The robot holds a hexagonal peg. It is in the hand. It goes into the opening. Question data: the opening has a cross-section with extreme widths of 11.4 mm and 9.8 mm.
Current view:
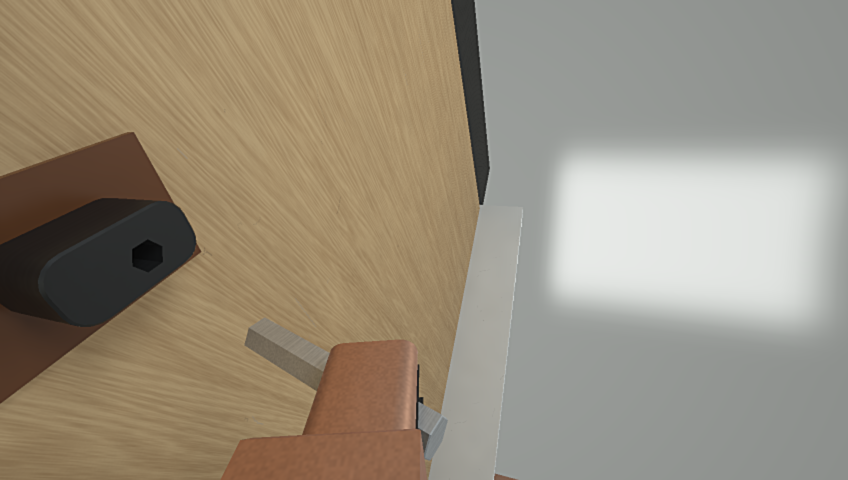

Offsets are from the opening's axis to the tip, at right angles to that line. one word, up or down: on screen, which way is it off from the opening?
down
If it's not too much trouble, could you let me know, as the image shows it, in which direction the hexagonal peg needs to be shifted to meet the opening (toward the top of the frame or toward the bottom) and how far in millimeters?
Toward the top of the frame, 18.6 mm
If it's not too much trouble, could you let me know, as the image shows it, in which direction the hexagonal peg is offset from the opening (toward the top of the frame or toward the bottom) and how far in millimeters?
Toward the bottom of the frame, 18.6 mm
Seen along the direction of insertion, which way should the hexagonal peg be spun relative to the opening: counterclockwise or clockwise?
It should be spun counterclockwise.
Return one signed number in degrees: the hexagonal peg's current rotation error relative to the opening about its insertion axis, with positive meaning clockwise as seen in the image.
8
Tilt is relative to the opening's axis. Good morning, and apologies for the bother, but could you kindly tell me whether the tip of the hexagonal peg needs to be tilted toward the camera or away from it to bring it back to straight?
Toward
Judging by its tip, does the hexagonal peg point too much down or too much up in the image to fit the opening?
up
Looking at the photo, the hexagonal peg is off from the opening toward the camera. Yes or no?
No
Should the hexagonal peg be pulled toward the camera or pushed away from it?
pulled
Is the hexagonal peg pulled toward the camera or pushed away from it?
pushed
